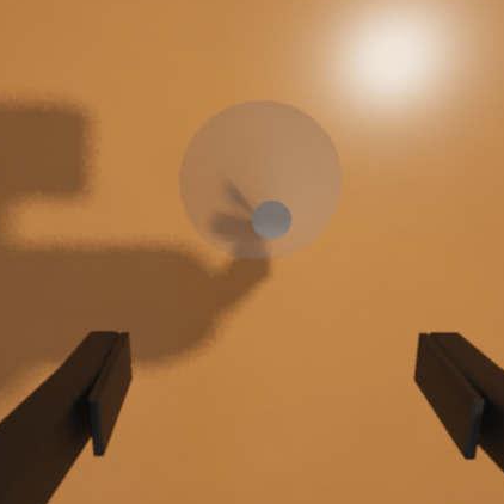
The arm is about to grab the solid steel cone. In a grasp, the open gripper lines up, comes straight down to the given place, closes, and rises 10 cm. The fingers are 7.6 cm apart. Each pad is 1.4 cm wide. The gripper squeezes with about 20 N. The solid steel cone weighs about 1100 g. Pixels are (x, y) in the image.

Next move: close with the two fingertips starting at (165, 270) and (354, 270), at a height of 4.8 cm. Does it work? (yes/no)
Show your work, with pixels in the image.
Way in: clear.
Between the pads: nothing. They close 0.3 cm to the side of it.
Answer: no
